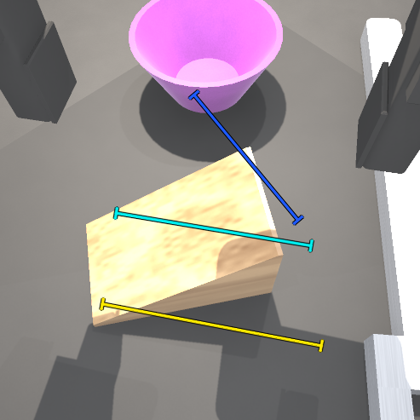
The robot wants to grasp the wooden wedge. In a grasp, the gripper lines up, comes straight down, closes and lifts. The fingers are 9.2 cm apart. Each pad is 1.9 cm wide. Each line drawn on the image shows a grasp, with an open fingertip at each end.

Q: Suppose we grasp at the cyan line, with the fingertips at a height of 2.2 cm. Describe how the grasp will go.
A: It slips out of the fingers as they lift.
